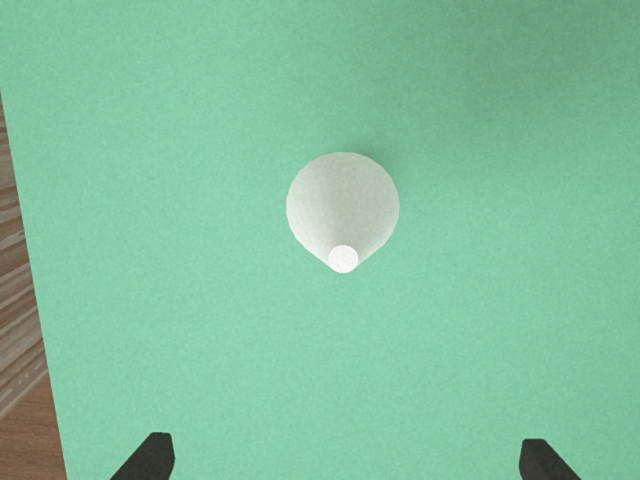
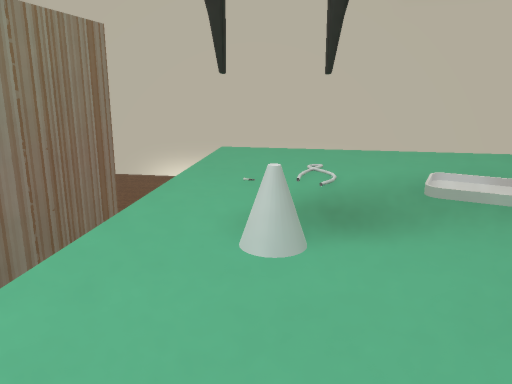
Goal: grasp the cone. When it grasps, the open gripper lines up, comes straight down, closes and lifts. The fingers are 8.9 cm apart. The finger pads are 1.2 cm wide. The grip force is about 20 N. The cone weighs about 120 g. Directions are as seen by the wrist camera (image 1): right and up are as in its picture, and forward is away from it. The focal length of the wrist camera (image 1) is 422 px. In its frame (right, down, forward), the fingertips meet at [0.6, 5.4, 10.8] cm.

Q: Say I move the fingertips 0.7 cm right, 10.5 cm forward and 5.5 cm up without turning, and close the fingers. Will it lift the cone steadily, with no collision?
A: Yes
